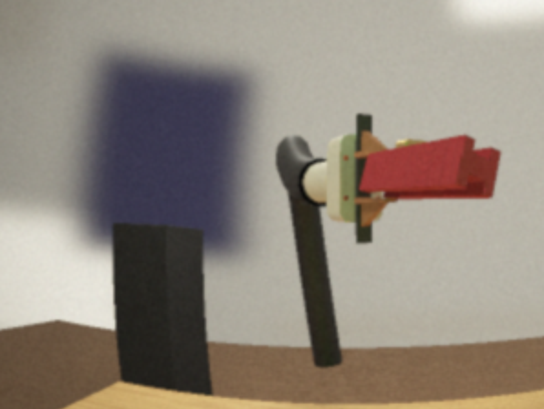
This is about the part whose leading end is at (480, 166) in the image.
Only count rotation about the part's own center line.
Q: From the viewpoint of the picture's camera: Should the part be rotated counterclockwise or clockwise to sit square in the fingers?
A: Counterclockwise
